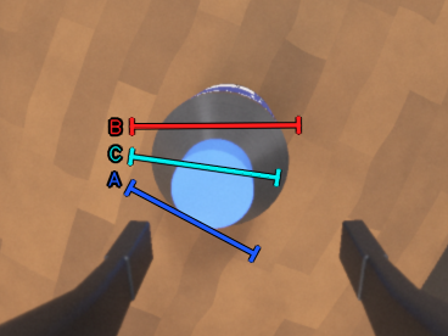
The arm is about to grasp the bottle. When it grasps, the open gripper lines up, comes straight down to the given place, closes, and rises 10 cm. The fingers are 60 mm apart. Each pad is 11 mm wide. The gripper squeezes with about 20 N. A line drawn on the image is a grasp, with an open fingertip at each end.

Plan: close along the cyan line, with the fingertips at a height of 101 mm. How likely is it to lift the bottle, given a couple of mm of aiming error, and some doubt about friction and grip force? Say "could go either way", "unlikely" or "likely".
likely
